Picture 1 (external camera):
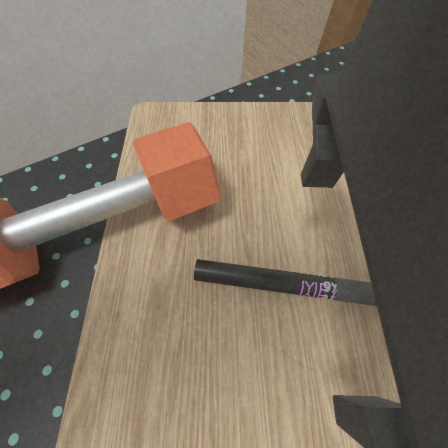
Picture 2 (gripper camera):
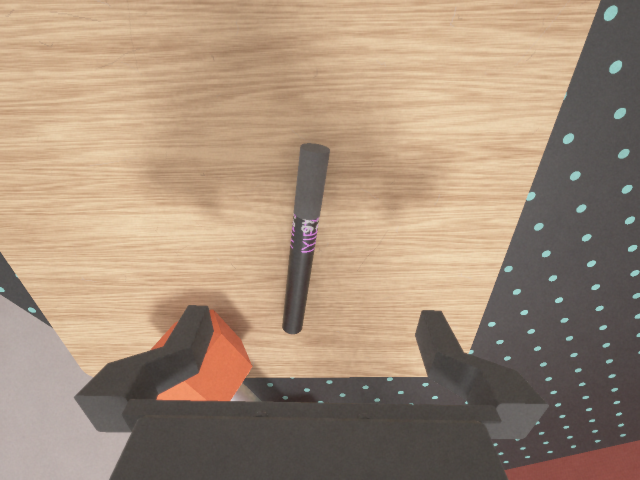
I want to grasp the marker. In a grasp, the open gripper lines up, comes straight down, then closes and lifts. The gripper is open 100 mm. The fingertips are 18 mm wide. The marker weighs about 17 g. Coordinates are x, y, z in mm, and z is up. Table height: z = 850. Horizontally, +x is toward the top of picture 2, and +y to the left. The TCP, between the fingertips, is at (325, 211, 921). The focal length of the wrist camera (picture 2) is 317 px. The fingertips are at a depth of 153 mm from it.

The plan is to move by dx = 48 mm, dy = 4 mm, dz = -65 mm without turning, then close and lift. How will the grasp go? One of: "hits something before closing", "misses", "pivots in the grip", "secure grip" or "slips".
secure grip

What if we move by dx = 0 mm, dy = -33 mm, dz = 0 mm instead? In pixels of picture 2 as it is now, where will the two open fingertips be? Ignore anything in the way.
(280, 319) and (486, 323)

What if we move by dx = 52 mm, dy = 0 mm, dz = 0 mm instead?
(186, 226) and (439, 232)

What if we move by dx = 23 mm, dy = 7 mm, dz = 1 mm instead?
(185, 283) and (412, 288)

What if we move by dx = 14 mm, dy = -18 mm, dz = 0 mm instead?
(244, 297) and (461, 301)
